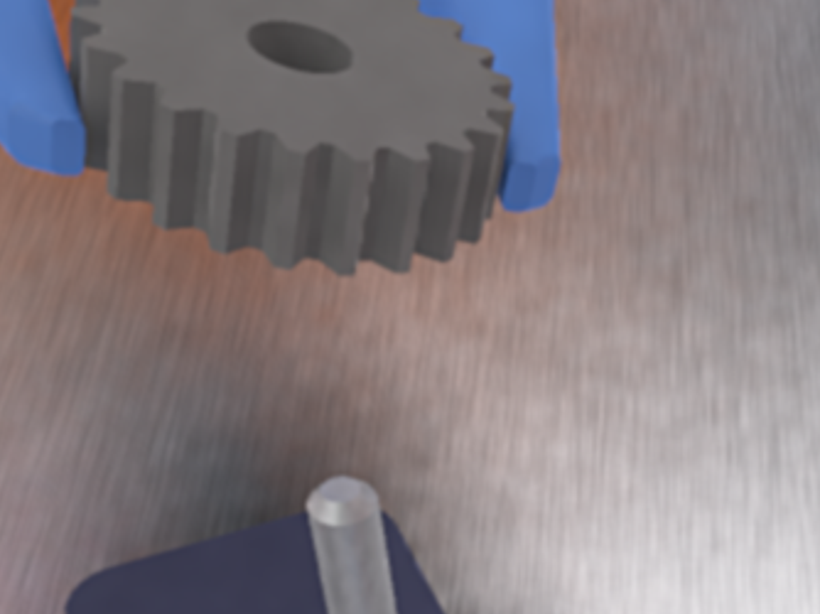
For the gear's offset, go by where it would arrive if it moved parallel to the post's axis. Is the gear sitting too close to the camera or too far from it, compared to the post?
Too far
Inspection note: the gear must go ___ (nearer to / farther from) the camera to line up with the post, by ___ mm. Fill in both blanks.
Nearer to, 2.5 mm
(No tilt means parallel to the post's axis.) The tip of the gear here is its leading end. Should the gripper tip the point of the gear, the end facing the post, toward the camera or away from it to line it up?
Away from it
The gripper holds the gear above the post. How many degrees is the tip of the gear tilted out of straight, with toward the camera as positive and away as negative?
+2.4°
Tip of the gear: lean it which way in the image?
Right
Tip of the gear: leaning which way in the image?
Left
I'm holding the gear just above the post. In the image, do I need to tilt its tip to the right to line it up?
Yes
